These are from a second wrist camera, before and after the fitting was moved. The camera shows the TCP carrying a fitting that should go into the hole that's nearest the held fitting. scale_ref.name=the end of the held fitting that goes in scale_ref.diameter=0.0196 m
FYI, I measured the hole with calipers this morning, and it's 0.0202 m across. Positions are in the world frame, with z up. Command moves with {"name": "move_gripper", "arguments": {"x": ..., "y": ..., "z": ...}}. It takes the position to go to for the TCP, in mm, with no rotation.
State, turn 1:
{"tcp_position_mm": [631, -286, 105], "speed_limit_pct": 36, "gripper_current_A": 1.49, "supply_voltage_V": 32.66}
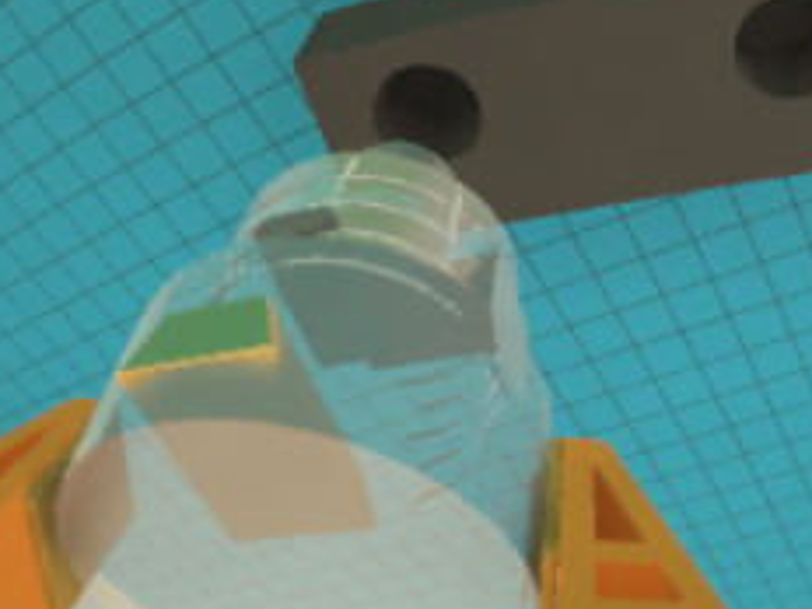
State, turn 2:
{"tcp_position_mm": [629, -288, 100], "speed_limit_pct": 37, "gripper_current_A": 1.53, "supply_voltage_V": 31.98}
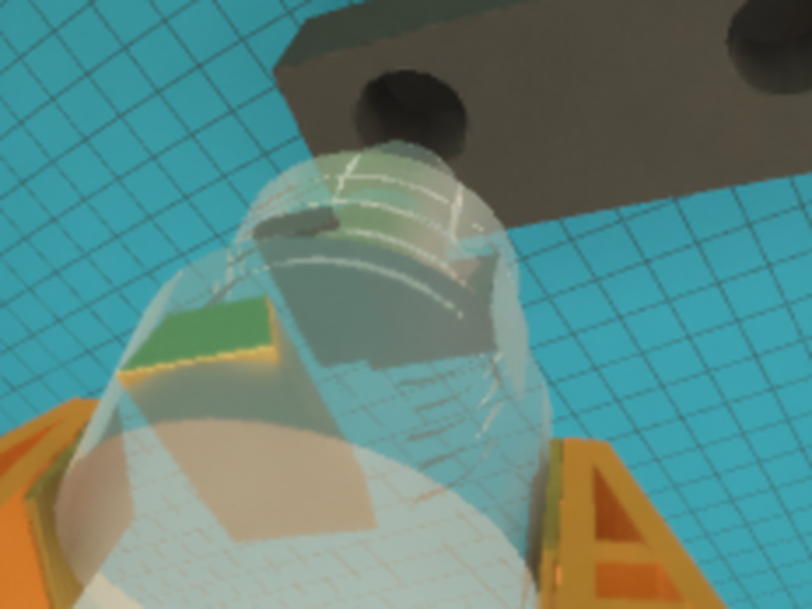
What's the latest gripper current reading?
1.53 A
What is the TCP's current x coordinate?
629
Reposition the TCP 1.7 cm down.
{"name": "move_gripper", "arguments": {"x": 629, "y": -288, "z": 83}}
